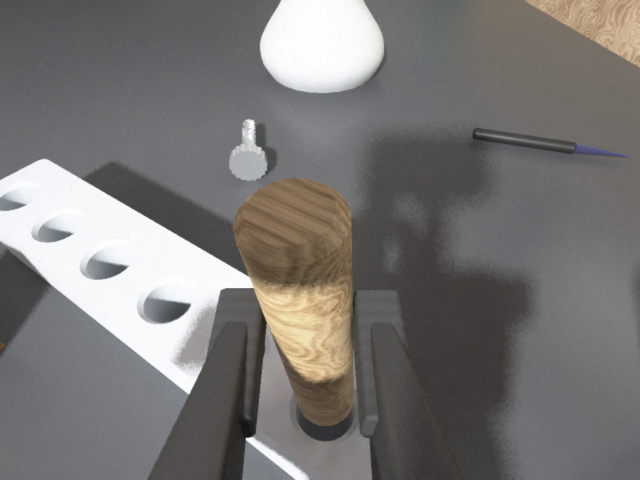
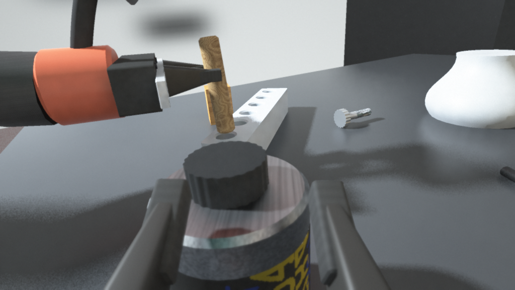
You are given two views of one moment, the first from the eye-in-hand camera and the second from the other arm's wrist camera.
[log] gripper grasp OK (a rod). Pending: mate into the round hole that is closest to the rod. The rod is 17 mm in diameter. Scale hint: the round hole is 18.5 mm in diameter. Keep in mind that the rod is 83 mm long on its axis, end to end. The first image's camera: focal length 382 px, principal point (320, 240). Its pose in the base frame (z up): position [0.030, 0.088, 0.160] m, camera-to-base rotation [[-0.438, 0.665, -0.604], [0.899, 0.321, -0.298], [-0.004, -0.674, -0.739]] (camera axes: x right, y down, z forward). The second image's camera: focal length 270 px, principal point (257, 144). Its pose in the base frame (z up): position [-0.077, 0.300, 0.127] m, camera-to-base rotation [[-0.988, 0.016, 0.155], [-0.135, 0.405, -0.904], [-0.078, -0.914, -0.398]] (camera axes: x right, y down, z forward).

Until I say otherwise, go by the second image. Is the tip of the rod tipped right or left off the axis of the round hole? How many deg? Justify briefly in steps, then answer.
Tip at (226, 131)
50 mm back along its center line: (215, 77)
If it were straight, that would be at (219, 77)
The difference has a component of 3.5 px left
At about 1.16 px/mm, that's 3.5 / 1.16 = 3.0 mm
Its rear end leans asin(3.0 / 50) = 3° that way, so its tip points right
So: 3° right
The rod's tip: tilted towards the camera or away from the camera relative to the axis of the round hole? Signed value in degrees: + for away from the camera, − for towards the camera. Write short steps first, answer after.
If it were straight, the rod would be seen about 70° from end-on
It's seen about 74° from end-on
Its rear end leans 74 - 70 = 4° away from the camera, so its tip points towards the camera
So: -4
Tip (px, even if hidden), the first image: (326, 397)
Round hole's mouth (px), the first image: (325, 407)
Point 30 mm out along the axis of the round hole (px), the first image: (326, 365)
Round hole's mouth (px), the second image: (225, 135)
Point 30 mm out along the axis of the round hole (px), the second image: (221, 104)
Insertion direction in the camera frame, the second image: [0.08, 0.91, 0.40]
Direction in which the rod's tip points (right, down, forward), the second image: [0.15, 0.93, 0.35]
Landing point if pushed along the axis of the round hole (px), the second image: (227, 134)
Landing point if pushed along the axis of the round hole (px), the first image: (326, 401)
